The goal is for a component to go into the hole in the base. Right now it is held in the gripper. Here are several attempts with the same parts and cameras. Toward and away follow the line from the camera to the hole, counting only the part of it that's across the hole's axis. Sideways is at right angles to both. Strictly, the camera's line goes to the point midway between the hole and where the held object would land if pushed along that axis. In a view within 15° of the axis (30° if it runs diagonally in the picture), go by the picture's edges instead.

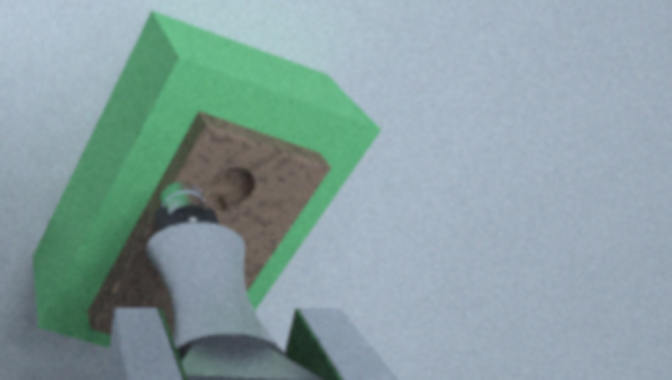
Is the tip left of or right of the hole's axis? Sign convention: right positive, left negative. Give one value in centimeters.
-1.0

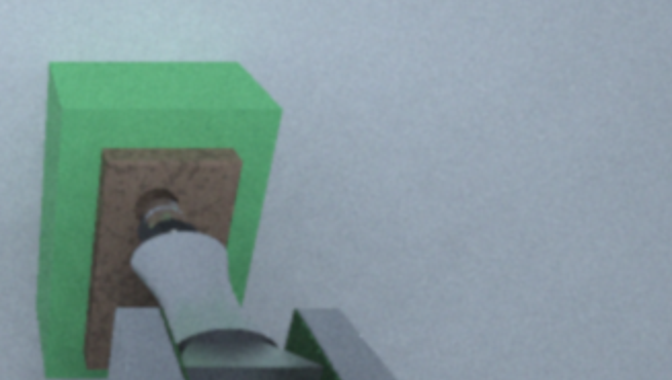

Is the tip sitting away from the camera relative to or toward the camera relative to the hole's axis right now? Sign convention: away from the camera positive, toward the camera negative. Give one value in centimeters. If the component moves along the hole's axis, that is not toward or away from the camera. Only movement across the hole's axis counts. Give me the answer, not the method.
0.0

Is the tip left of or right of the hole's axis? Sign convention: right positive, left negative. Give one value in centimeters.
0.0

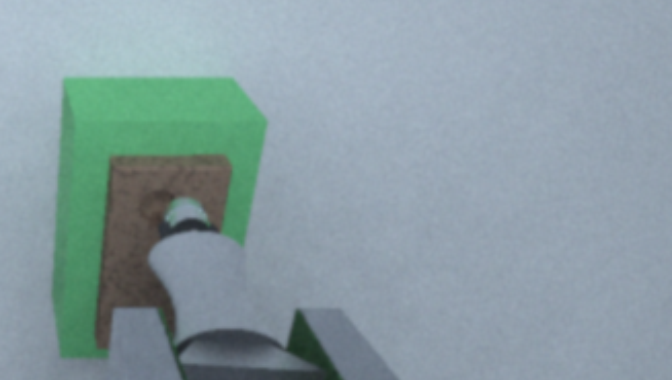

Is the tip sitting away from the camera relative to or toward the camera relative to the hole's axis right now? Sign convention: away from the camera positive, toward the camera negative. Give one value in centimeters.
-1.2

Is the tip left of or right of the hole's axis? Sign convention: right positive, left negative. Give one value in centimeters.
+0.5

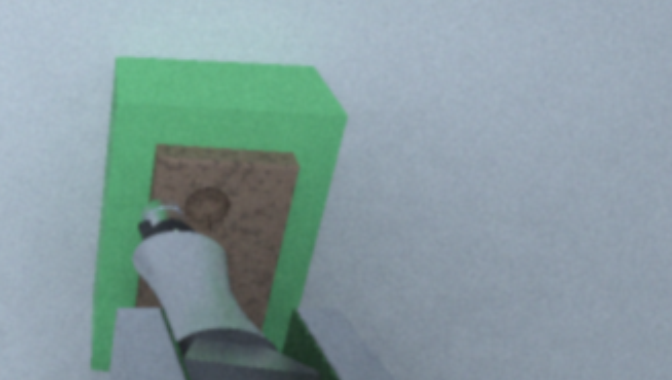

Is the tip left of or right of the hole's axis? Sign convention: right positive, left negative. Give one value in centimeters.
-1.0

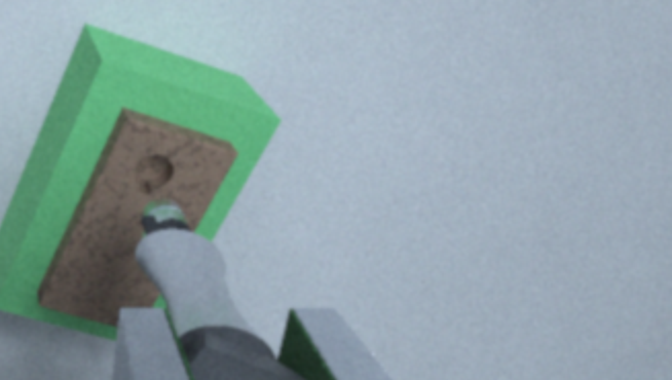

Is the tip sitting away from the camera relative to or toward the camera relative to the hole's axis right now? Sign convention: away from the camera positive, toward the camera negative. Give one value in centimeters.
-0.3

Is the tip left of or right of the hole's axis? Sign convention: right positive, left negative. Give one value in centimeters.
-0.3

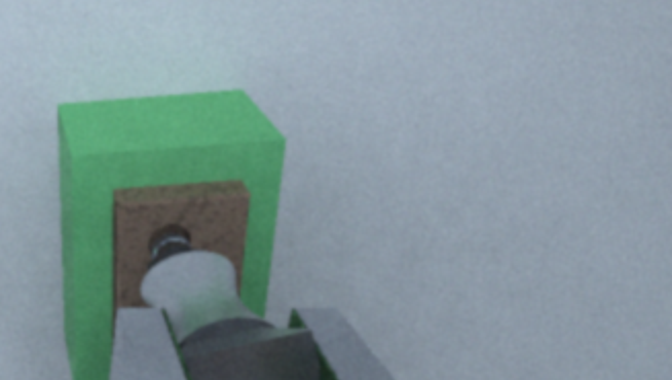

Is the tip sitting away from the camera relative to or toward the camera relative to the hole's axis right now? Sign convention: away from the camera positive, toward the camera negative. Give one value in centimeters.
-0.2

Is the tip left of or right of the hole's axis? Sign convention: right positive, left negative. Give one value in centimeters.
-0.1
